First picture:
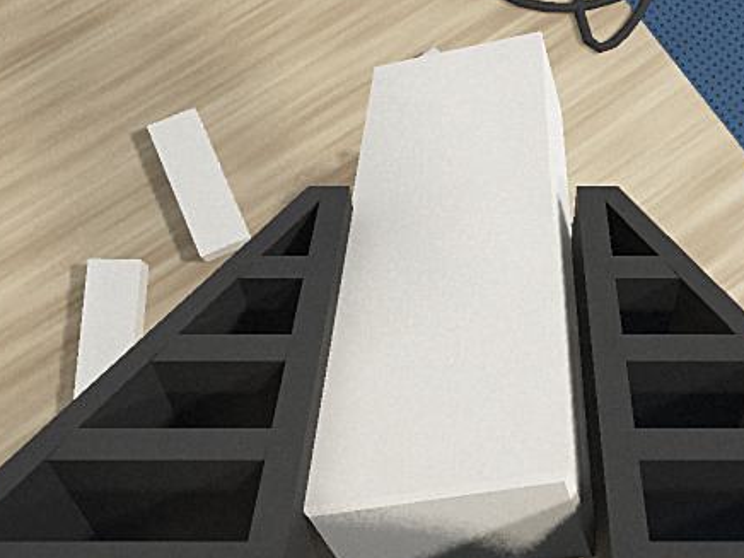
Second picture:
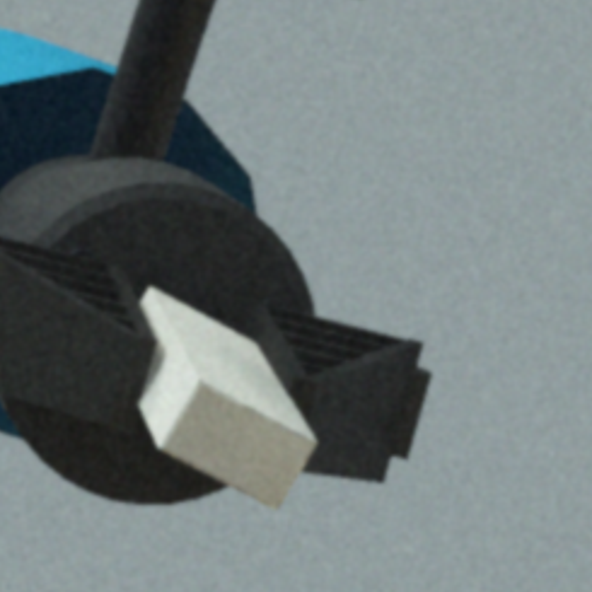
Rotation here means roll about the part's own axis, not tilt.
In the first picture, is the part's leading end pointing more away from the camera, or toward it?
away
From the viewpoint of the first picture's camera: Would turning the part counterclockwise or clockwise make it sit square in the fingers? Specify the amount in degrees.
14.0 degrees clockwise
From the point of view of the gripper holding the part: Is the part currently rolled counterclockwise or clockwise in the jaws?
counterclockwise
